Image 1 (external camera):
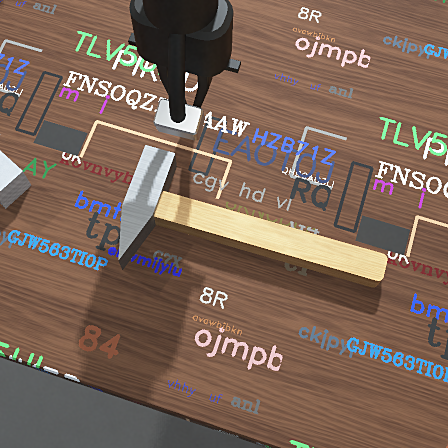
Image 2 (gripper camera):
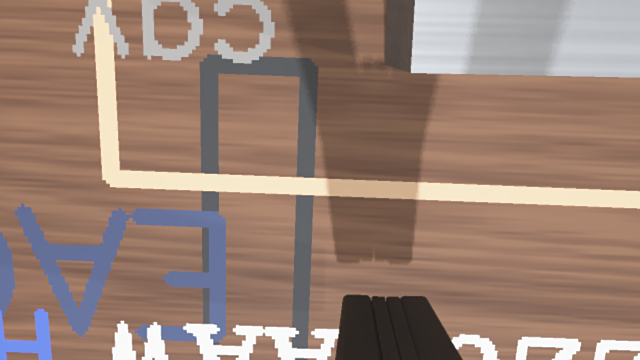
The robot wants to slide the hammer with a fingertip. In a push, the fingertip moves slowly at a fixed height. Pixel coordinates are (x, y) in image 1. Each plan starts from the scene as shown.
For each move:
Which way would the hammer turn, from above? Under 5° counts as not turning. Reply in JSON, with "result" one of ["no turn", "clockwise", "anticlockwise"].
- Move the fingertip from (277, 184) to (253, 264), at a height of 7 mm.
{"result": "clockwise"}
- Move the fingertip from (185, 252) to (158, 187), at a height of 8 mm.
{"result": "anticlockwise"}
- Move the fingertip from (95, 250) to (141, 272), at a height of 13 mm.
{"result": "anticlockwise"}
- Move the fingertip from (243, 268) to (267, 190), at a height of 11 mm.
{"result": "anticlockwise"}
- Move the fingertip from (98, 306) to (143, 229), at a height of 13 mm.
{"result": "no turn"}
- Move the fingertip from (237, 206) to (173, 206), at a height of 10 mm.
{"result": "clockwise"}
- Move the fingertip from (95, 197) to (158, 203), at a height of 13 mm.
{"result": "no turn"}
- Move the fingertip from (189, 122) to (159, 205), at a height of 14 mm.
{"result": "no turn"}
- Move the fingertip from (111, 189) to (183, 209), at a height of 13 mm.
{"result": "no turn"}
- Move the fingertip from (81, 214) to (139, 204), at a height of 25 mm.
{"result": "no turn"}
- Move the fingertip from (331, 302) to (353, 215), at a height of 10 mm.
{"result": "anticlockwise"}
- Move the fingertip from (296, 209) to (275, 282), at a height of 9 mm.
{"result": "clockwise"}
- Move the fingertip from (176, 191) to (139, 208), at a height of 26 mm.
{"result": "no turn"}
